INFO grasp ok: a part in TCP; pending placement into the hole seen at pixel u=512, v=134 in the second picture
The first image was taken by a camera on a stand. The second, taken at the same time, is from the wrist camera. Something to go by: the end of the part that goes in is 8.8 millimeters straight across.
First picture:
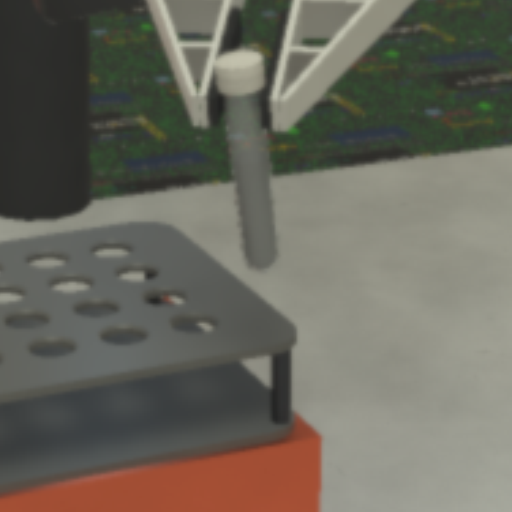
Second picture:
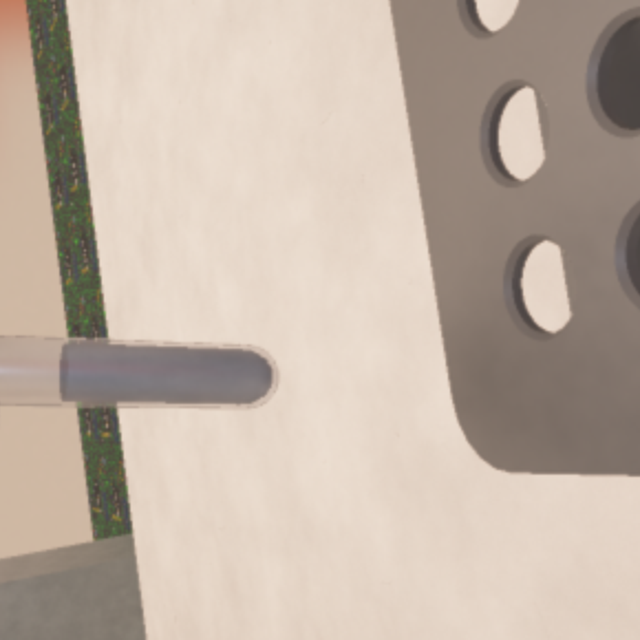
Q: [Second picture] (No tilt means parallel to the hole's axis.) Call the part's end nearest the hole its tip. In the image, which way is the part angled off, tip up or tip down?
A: Tip down

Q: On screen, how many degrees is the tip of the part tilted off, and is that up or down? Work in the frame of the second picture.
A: 8°, down

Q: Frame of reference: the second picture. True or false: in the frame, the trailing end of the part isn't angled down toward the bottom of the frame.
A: True

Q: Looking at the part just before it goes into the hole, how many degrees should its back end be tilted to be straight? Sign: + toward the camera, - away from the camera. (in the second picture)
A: +4°

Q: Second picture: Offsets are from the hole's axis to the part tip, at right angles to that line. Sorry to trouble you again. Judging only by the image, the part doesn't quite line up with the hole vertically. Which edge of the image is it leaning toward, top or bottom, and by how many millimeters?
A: Bottom, 28 mm

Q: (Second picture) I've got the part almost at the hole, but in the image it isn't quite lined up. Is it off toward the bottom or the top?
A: bottom

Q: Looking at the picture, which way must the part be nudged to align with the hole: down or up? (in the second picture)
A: Up

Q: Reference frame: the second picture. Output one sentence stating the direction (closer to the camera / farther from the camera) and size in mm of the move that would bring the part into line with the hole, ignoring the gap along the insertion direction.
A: Move it 24 mm closer to the camera.

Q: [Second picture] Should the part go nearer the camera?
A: Yes

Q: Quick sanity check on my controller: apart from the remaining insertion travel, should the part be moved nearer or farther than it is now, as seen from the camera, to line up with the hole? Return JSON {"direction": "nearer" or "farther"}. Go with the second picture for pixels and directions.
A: {"direction": "nearer"}
